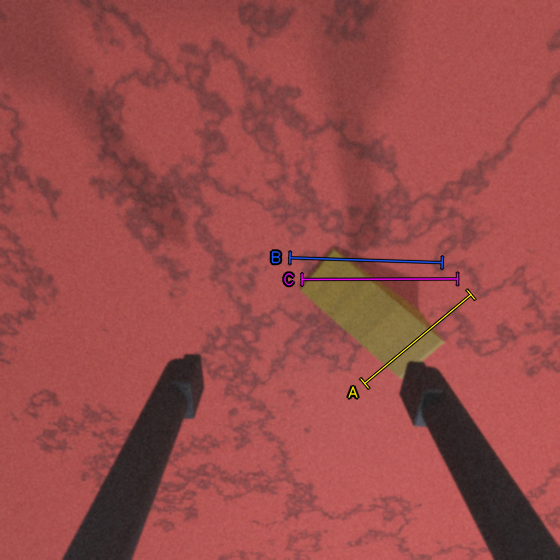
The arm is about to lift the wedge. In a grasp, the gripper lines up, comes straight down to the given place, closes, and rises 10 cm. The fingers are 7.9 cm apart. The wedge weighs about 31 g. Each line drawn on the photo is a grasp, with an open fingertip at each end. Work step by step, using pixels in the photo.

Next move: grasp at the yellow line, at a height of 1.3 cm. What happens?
Open fingertips: (364, 383) and (470, 294)
Way in: clear.
The fingers overlap it by 1.8 cm from their tips.
Width at the pads: 2.9 cm
Once gripped, the pads press on it head-on.
Weight: about 31 g
Center of mass: (376, 316), 2.3 cm horizontally from the middle of where it's gripped
The pads can hold that.
Answer: It's held firmly, and lifts cleanly.
